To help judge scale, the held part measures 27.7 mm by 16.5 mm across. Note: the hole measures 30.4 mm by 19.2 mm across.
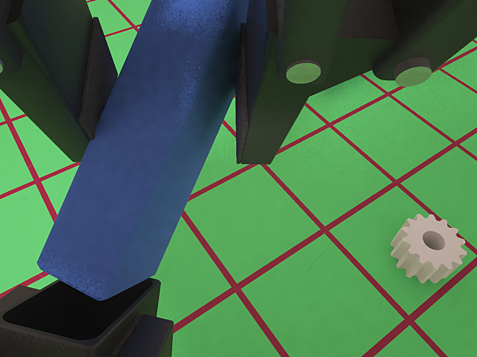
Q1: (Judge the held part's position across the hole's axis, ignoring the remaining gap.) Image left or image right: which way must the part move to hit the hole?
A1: Image left
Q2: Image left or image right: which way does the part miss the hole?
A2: Image right
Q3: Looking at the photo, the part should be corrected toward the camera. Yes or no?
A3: Yes
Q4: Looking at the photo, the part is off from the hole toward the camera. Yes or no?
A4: No
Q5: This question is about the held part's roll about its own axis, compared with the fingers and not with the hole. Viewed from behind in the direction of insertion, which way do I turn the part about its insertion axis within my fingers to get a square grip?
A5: Anticlockwise
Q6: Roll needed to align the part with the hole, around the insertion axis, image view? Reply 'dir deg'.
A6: ccw 2
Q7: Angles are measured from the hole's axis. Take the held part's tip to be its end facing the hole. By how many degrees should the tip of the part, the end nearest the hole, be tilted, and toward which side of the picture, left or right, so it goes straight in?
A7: 16° to the right
